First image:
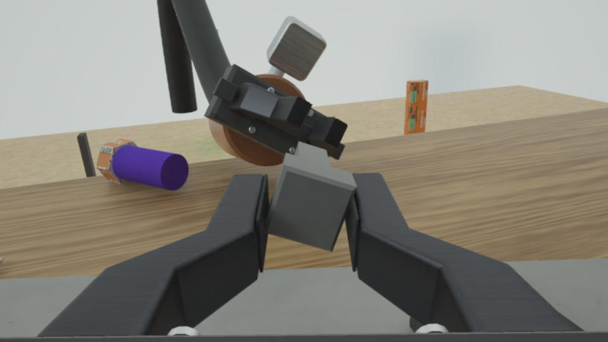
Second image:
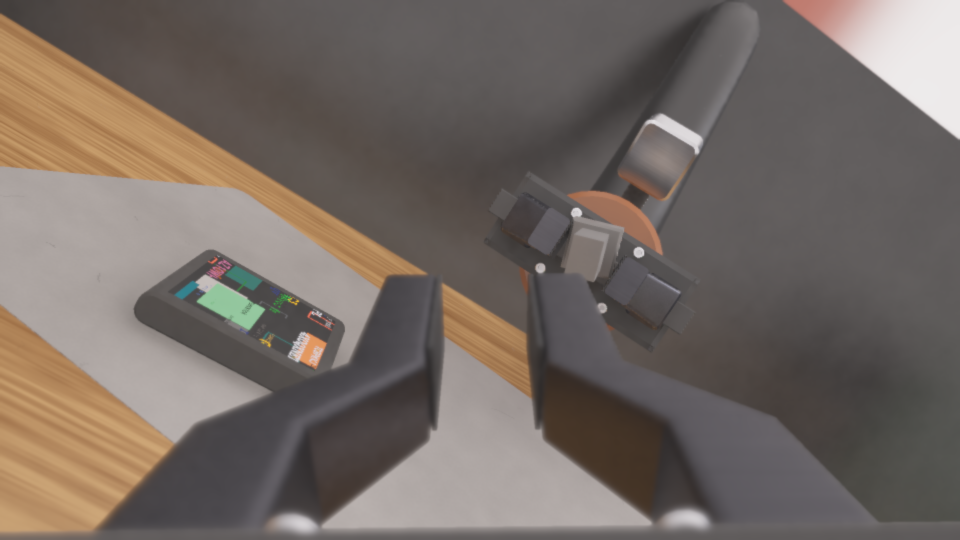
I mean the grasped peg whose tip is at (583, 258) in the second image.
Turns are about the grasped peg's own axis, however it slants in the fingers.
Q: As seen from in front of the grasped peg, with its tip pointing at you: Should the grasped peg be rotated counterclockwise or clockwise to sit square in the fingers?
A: Clockwise

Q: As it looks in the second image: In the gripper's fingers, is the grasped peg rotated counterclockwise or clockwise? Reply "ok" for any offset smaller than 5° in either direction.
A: Counterclockwise

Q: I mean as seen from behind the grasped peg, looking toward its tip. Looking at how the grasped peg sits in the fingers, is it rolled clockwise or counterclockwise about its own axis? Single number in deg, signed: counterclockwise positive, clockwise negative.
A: -18

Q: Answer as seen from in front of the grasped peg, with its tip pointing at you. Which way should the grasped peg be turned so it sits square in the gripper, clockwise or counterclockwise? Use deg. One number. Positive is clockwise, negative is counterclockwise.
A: 18
